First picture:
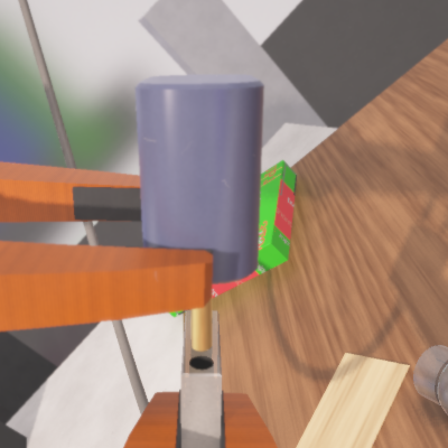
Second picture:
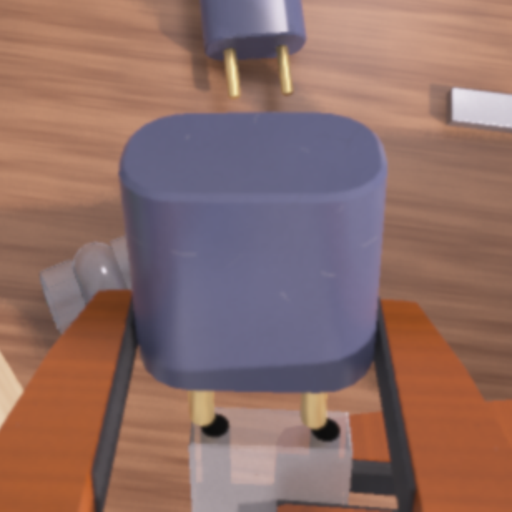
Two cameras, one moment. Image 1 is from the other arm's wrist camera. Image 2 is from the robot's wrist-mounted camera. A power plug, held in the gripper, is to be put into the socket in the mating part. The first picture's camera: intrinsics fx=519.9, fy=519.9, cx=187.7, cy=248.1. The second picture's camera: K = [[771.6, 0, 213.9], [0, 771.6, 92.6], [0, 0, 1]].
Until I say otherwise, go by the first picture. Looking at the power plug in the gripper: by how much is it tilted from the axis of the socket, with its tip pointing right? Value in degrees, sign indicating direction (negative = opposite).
1
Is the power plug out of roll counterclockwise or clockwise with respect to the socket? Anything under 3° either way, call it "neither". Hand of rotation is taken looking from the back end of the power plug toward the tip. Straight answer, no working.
neither
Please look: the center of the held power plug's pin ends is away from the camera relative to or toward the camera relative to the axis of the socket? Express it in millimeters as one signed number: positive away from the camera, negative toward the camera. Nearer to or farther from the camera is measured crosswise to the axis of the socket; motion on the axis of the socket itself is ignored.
2.2
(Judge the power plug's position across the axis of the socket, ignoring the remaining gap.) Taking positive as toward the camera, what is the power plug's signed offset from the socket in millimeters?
-2.2 mm
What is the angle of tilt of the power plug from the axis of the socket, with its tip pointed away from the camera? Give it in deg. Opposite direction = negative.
-1
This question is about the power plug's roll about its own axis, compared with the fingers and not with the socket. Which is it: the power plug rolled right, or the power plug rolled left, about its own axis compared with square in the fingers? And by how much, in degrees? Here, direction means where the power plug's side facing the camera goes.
0°
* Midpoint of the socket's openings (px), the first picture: [201, 338]
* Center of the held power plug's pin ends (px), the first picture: [201, 325]
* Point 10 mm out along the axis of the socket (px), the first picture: [202, 299]
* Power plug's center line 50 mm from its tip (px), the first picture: [199, 99]
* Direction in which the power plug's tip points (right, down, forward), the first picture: [0.02, 0.93, 0.35]
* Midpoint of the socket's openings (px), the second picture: [270, 427]
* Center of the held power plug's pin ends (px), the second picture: [257, 417]
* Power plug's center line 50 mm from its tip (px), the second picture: [252, 173]
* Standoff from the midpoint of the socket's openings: 2.2 mm
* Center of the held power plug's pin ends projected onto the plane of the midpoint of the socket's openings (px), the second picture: [257, 426]
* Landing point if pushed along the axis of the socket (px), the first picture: [201, 333]
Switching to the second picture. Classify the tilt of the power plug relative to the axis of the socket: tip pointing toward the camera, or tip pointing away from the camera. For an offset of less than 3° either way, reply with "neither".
neither
